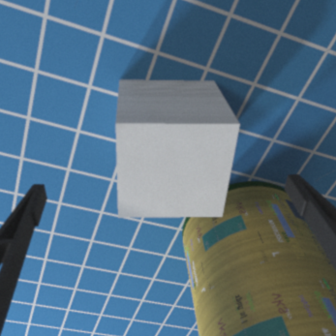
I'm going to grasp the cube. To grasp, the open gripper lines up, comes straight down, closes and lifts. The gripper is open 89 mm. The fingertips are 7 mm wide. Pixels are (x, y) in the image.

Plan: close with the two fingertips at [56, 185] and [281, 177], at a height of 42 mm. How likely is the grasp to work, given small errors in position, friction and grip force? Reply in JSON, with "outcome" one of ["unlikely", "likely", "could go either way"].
{"outcome": "could go either way"}
